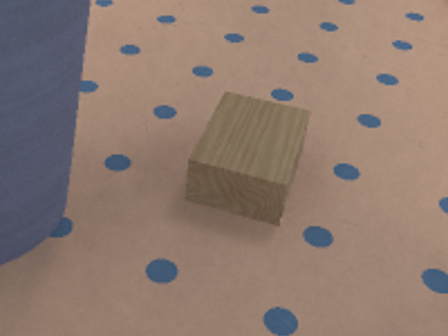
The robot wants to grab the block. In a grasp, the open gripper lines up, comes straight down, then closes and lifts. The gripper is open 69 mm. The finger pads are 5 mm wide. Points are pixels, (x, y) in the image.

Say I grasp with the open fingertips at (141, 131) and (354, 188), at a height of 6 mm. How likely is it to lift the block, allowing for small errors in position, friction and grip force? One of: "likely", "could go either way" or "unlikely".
likely
